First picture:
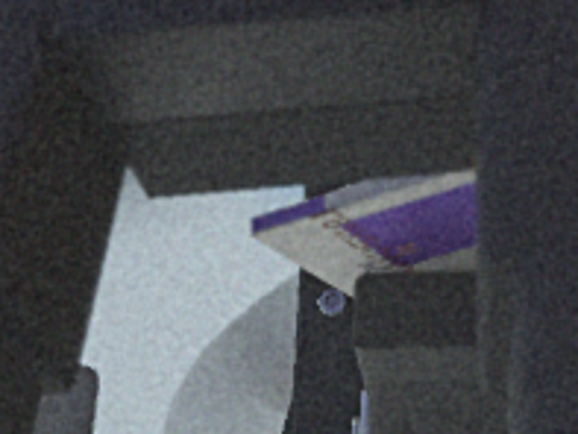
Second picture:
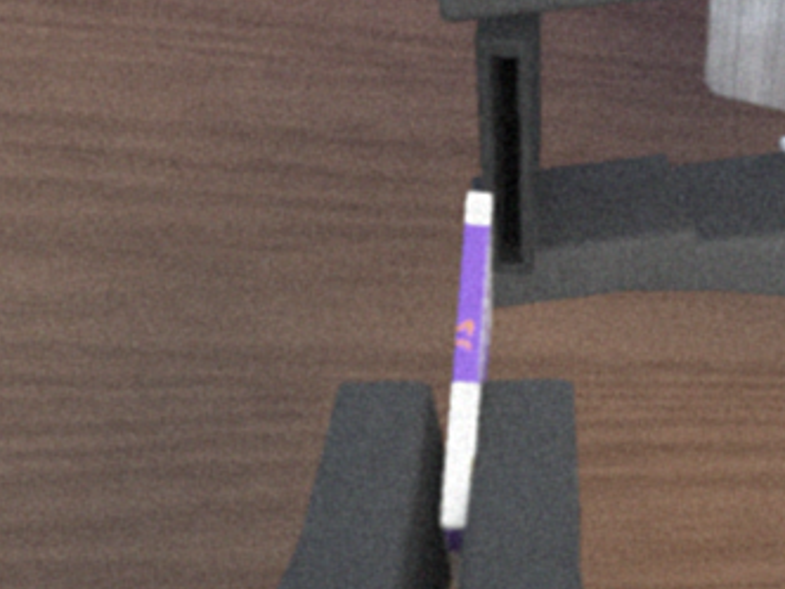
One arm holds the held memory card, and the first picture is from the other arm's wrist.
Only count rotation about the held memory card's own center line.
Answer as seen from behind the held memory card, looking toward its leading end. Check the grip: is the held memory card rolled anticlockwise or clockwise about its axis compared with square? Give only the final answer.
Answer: Clockwise
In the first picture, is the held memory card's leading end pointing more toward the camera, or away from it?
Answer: Toward
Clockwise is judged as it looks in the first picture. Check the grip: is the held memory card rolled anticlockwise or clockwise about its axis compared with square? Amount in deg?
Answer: 7.6° anticlockwise
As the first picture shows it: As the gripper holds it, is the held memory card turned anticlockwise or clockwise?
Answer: Anticlockwise
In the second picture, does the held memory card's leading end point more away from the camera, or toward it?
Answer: Away
